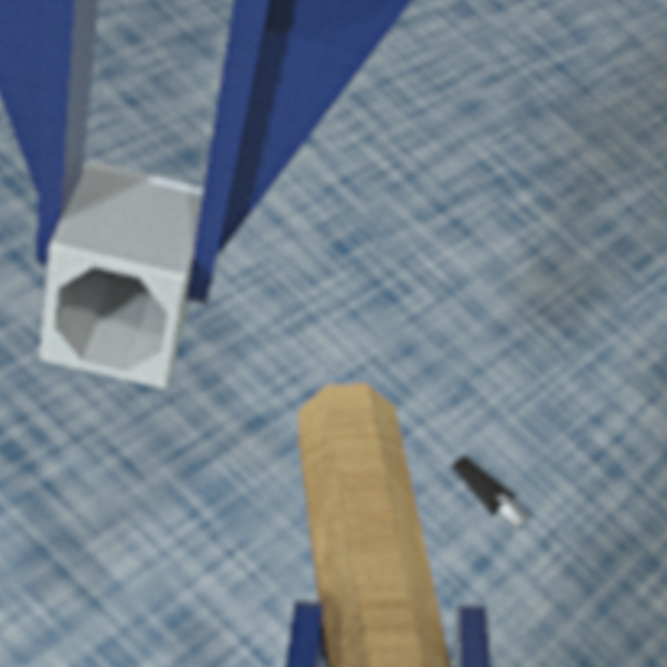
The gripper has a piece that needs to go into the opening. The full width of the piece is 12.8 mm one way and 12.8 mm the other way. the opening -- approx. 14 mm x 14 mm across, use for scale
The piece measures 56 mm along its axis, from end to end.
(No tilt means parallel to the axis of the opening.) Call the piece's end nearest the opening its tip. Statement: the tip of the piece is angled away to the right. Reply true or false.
false
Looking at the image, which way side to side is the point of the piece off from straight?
Left
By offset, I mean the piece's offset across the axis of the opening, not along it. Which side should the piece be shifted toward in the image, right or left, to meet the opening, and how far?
Left, 32.4 mm
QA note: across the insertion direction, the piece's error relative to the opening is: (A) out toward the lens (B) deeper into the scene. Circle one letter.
B
